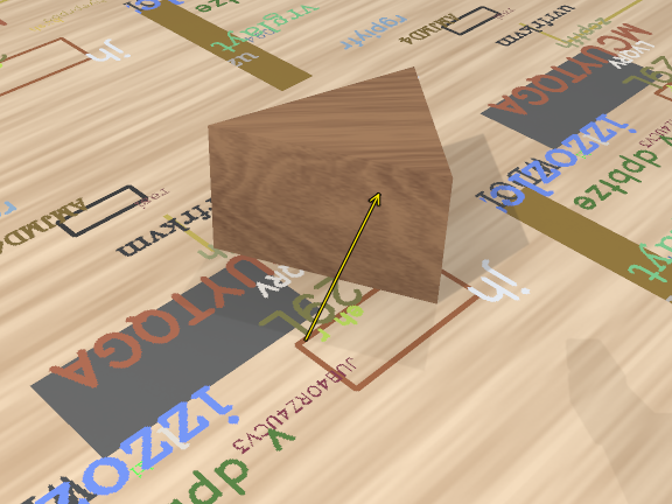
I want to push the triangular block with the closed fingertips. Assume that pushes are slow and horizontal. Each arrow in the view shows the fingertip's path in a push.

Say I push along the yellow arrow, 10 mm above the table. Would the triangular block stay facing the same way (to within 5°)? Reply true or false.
false
